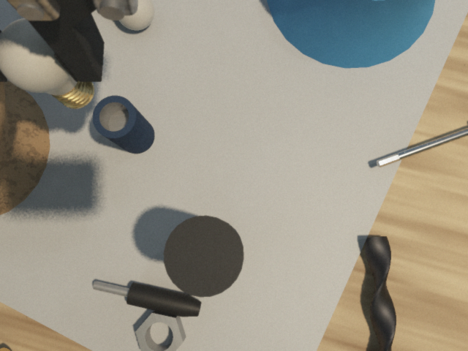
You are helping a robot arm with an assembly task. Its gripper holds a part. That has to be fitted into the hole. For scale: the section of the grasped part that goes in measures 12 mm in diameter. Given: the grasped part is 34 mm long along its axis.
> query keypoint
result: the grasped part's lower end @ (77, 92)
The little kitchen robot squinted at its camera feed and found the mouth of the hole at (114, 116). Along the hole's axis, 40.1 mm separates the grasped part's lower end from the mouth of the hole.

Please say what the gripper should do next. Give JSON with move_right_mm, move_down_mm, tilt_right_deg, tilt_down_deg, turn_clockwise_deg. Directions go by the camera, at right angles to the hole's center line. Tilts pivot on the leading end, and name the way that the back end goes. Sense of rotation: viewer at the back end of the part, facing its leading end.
{"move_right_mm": -0.6, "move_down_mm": -2.7, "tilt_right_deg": 3, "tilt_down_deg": 5, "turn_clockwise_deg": 0}

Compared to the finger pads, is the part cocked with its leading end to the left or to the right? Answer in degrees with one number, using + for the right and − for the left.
5
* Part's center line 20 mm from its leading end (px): (45, 63)
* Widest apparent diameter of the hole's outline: 30 px
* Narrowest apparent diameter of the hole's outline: 28 px
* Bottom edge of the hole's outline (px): (113, 131)
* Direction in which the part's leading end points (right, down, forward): [0.08, 0.20, 0.98]
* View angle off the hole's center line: 23 degrees
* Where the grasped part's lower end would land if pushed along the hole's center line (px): (115, 123)
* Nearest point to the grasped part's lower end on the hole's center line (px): (76, 84)
